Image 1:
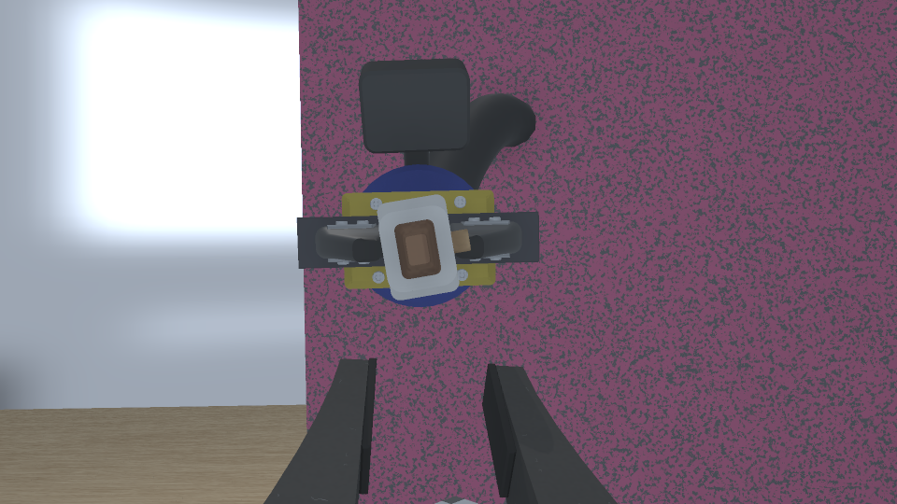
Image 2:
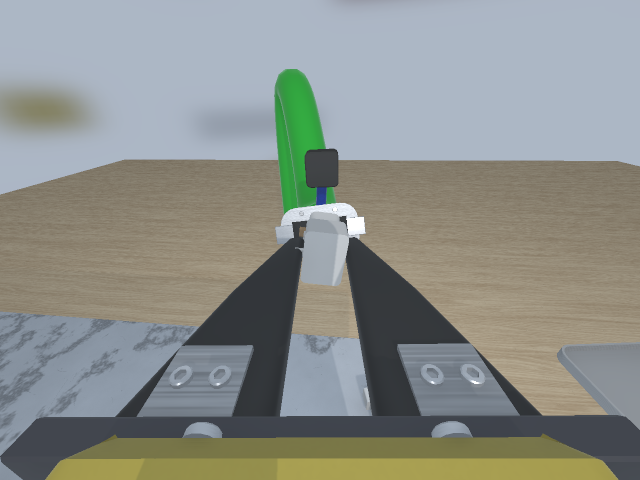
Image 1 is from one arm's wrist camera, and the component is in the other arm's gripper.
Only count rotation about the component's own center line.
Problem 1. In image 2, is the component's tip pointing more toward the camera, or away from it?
away
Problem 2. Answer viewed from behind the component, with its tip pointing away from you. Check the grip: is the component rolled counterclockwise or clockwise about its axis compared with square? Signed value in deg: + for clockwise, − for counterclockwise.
8
